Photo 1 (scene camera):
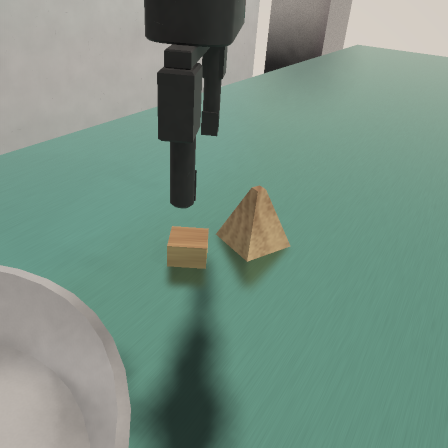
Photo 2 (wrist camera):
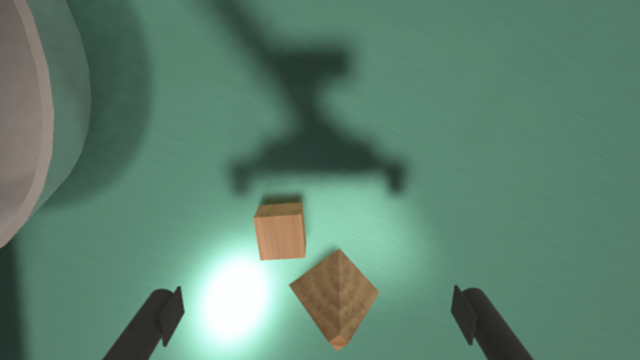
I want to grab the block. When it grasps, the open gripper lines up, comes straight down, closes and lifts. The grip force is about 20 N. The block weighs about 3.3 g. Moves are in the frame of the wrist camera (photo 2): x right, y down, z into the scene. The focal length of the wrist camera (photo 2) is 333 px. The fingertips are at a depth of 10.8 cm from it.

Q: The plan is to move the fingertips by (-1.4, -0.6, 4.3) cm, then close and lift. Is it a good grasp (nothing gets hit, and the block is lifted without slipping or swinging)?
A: Yes
